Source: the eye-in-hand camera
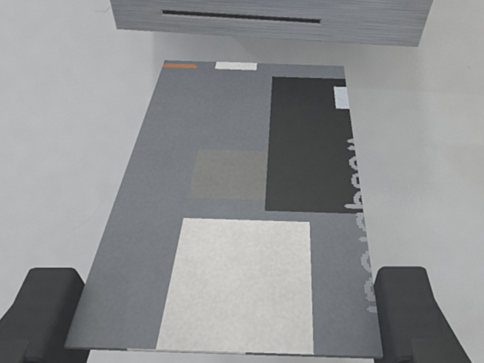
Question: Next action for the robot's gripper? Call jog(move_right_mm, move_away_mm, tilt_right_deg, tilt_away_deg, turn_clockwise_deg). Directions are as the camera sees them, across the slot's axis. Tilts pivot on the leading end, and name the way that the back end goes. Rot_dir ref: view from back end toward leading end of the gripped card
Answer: jog(-5.7, -0.4, 0, -2, 2)
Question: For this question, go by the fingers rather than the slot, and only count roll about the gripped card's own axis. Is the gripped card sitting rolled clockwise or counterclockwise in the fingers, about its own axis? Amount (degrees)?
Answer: 1.4 degrees clockwise
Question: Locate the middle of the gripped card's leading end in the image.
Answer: (254, 63)
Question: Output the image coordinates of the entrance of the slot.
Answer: (241, 17)
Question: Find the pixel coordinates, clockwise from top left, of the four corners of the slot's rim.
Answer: (164, 11), (317, 20), (317, 23), (165, 14)
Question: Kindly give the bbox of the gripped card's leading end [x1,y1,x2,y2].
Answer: [169, 59, 339, 67]
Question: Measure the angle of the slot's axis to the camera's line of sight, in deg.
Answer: 25.9
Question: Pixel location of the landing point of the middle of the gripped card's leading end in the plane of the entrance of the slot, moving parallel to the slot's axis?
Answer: (258, 21)
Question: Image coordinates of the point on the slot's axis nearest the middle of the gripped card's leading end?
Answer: (235, 59)
